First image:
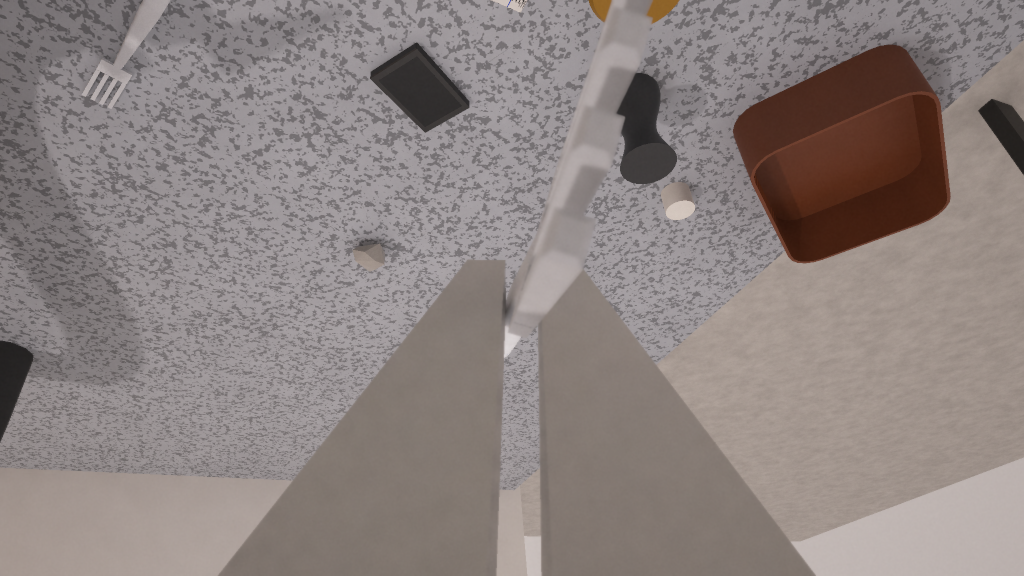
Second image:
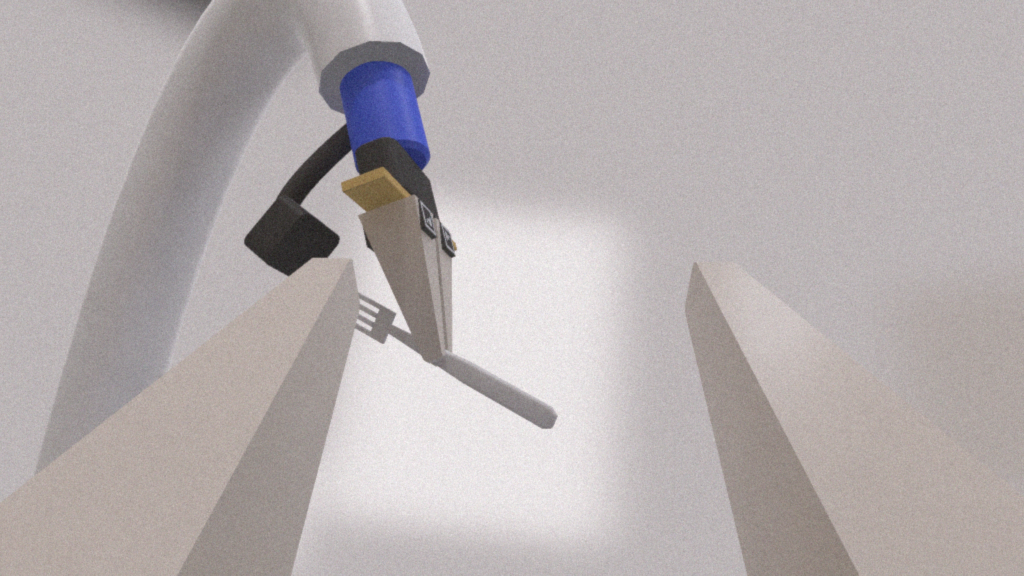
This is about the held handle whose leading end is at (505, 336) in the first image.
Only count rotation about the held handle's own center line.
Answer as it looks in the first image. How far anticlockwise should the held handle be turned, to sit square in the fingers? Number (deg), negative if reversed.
15.6
